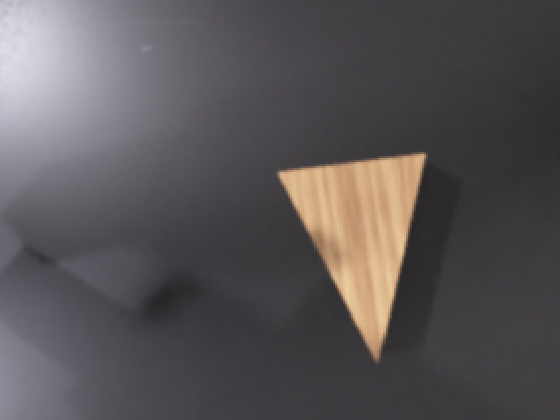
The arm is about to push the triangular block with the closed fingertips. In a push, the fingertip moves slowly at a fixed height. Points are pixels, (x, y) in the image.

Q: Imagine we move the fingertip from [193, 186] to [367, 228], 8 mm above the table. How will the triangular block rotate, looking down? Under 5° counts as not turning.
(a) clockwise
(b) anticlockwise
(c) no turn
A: a
